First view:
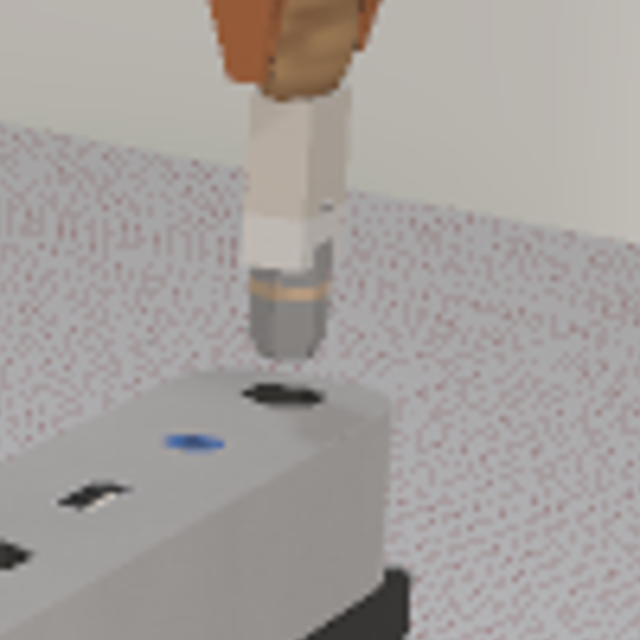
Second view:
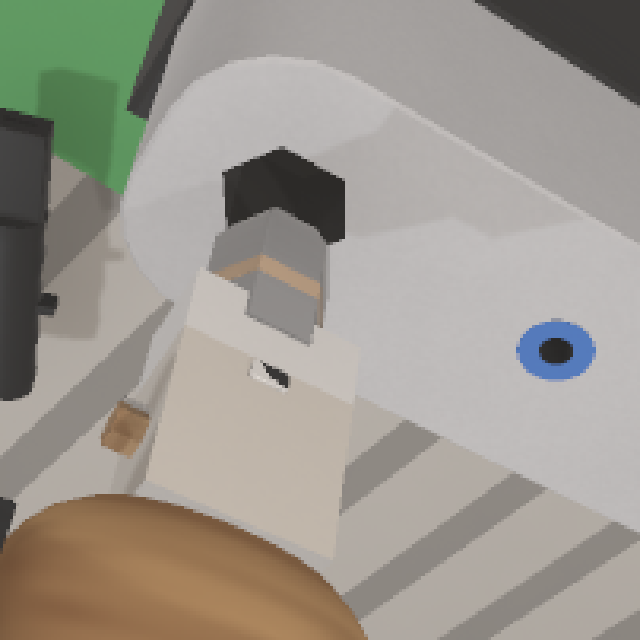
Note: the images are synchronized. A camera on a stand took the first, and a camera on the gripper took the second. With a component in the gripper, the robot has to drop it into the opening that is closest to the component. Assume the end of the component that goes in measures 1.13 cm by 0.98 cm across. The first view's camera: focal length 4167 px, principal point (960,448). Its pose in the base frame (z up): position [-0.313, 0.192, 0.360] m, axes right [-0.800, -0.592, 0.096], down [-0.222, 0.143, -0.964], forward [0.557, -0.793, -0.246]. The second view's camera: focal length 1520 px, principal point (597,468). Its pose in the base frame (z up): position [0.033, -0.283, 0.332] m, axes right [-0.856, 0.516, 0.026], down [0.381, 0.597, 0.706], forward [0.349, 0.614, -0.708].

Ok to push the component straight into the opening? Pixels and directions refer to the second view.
Yes. It's lined up and straight, so slide it straight in.
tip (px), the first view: (286,355)
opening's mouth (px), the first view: (283,395)
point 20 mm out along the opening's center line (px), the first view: (291,259)
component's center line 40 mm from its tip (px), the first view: (302,79)
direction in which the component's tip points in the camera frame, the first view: [-0.10, 0.96, 0.25]
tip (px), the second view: (277,242)
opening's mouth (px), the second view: (285,205)
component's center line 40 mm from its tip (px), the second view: (210,570)
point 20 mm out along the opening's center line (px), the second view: (257,342)
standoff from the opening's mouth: 5.9 mm
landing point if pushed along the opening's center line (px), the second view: (285,205)
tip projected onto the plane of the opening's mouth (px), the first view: (283,395)
